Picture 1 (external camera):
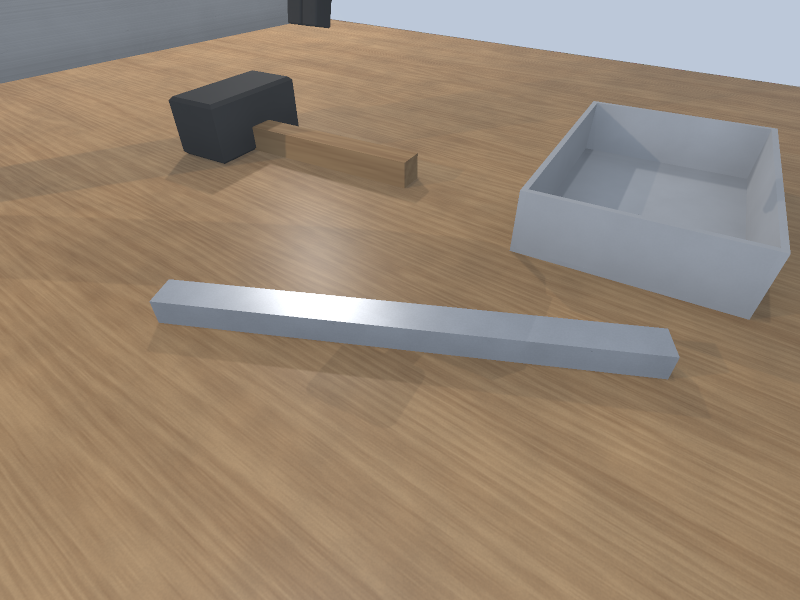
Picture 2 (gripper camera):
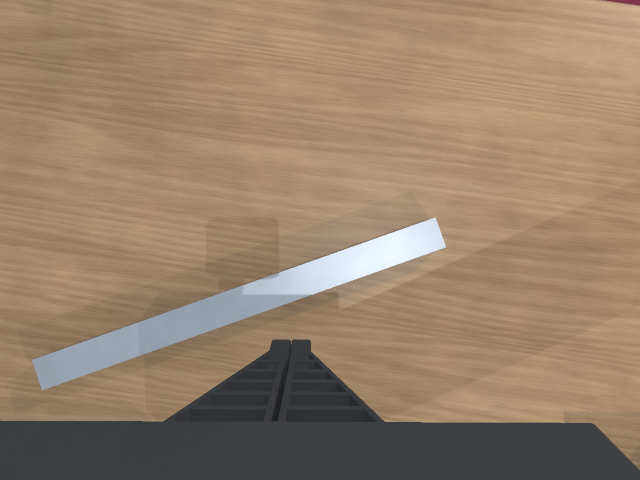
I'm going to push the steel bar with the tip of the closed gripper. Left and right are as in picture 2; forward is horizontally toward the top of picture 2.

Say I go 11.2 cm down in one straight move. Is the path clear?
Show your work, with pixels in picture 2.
Path of the gripper's tip: (291, 351) to (303, 311)
Height above the table: 14.2 cm to 3.0 cm
Nothing is in the way.
Answer: Yes
